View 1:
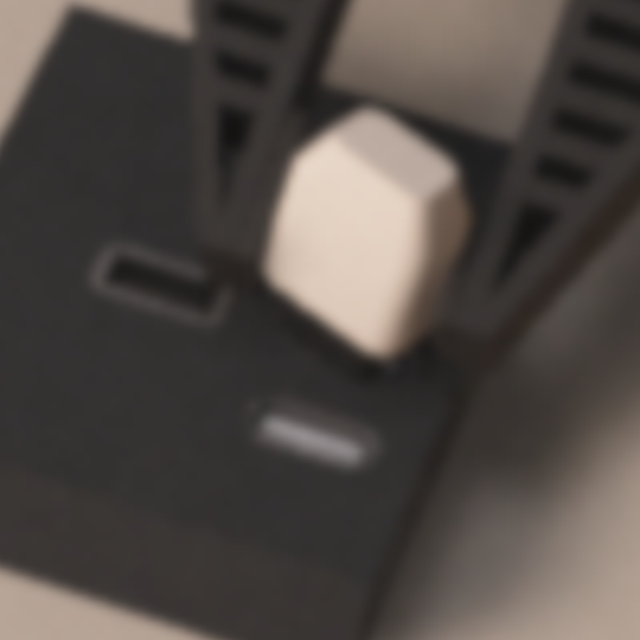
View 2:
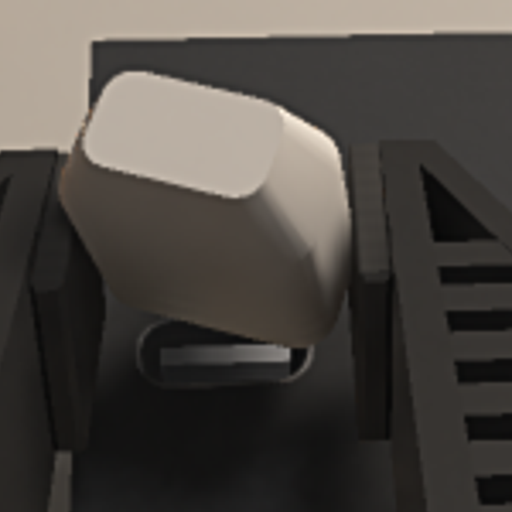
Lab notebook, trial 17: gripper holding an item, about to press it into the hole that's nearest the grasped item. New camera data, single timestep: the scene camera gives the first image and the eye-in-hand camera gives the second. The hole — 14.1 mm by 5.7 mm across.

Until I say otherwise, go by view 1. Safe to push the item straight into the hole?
Not yet. Swing the item's top 6° left, pivoting on its bottom. Roll it 19° counterclockwise, as seen from its top. Move the item 2.5 mm right and 2.4 mm away from the camera. Then push it straight in.

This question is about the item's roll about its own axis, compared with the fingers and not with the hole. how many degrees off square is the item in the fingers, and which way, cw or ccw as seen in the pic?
19° cw

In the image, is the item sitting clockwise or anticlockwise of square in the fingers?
clockwise
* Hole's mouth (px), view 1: (352, 346)
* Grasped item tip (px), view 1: (328, 344)
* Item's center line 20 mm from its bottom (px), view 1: (372, 221)
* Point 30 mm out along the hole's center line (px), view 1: (388, 158)
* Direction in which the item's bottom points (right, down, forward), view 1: [-0.18, 0.64, 0.75]
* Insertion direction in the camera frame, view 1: [-0.08, 0.64, 0.76]
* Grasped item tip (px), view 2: (248, 308)
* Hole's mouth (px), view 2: (224, 350)
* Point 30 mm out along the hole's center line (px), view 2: (200, 172)
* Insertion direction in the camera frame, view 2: [-0.04, 0.48, 0.88]
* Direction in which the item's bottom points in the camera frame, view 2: [0.06, 0.44, 0.90]
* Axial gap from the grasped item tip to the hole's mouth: 2.2 mm
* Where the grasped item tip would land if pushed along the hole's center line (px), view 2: (249, 319)
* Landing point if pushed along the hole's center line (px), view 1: (326, 358)

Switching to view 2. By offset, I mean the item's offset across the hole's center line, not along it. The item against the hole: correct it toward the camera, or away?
toward the camera
